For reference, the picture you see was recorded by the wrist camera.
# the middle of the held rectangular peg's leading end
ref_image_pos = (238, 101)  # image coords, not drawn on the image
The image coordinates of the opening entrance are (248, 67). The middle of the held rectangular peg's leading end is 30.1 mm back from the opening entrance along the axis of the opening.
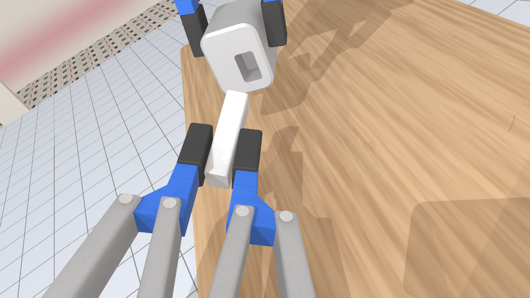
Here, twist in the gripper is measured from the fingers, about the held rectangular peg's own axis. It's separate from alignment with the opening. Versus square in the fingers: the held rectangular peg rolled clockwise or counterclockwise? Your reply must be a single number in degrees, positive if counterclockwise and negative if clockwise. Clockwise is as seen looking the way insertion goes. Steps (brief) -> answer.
Across its tip, its midline runs from (227, 99) to (248, 103)
Square in the fingers, that would run from (227, 99) to (248, 103)
So it's rolled about 0°
Final answer: 0

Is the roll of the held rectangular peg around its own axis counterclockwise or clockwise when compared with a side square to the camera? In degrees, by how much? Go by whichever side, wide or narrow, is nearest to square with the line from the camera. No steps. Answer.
9° counterclockwise

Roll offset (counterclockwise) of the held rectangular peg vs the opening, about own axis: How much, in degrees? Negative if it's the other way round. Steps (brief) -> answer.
Across its tip, its midline runs from (227, 99) to (248, 103)
Matched to the opening, that would run from (228, 101) to (247, 100)
So it's rolled about 25° clockwise
Final answer: -25

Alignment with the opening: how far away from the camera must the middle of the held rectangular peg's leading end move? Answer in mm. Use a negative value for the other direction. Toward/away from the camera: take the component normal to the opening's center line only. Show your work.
Tip at (238, 101), opening at (248, 67)
Gap along the axis ≈ 30.1 mm
Pushed straight in, it lands at (245, 69)
Its miss has a component of 2.8 px farther from the camera
Scale that way ≈ 1.67 px/mm
Offset = 2.8 / 1.67 = 1.7 mm
Final answer: -1.7

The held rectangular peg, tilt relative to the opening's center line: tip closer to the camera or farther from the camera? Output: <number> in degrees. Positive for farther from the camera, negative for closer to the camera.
-24

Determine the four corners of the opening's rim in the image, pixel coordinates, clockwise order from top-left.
(233, 55), (252, 50), (263, 78), (245, 83)

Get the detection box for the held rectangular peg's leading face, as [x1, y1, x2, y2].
[226, 89, 248, 112]

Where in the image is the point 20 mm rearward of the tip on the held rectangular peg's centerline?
(228, 138)

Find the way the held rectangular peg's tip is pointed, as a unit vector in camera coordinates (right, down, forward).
[0.19, -0.89, 0.41]

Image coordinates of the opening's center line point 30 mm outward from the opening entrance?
(241, 98)

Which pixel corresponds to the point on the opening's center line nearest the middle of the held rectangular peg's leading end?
(241, 99)

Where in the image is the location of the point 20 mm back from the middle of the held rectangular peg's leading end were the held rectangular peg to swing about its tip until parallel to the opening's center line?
(231, 127)
